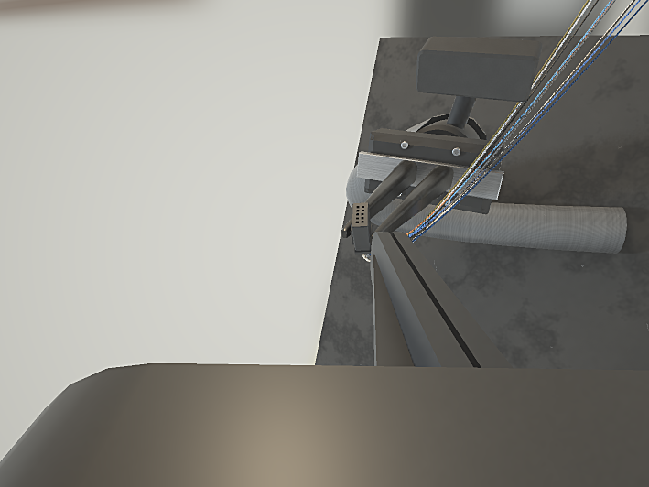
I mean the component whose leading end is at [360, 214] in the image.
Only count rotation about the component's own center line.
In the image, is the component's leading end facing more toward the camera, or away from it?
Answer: Toward
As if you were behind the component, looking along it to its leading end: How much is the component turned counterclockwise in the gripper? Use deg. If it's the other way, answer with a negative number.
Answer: -19
